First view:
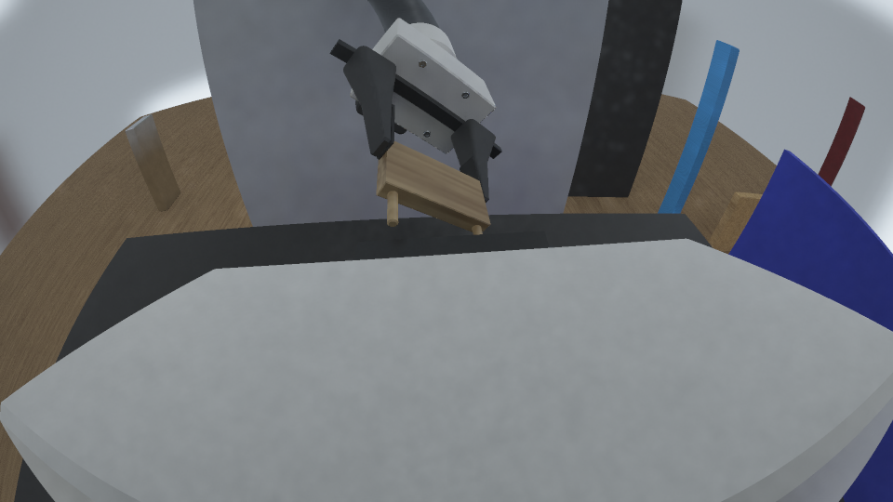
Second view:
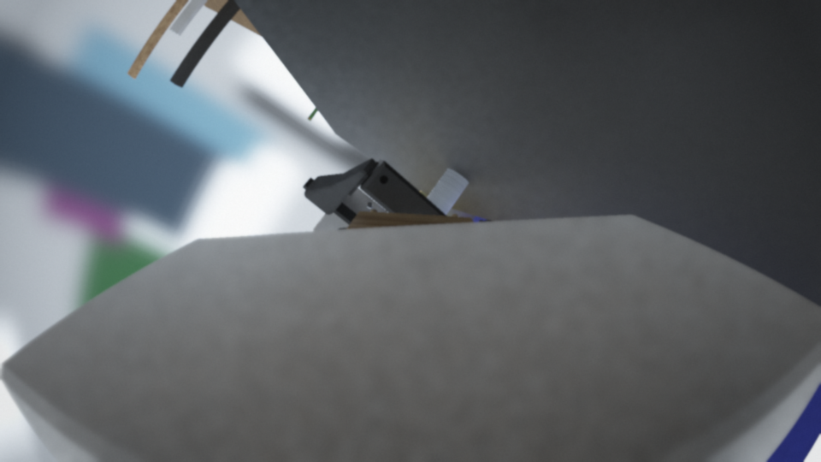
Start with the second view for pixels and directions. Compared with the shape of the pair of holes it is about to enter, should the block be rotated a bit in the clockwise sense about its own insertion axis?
Yes
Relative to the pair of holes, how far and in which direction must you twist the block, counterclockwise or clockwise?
Twist it 38° clockwise.
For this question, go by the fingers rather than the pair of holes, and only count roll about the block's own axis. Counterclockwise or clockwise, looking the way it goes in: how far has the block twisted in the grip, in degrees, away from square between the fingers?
clockwise, 7 degrees
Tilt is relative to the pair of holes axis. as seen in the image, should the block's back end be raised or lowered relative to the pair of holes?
it should be raised.
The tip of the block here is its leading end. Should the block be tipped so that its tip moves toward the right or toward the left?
Its tip should move toward the left.
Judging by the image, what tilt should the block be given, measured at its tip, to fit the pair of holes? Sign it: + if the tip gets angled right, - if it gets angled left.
-8°
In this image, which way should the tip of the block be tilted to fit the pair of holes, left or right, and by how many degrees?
Left, 8 degrees
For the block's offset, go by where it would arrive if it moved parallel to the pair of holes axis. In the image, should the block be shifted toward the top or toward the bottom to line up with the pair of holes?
Toward the top
